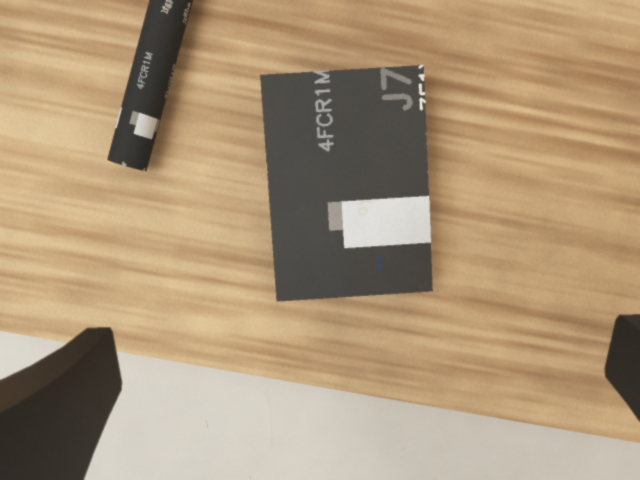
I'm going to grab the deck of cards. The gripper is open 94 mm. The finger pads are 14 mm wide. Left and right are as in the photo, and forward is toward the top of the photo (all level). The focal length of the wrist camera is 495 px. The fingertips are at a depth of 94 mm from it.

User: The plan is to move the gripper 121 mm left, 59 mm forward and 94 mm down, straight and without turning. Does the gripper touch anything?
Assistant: No.
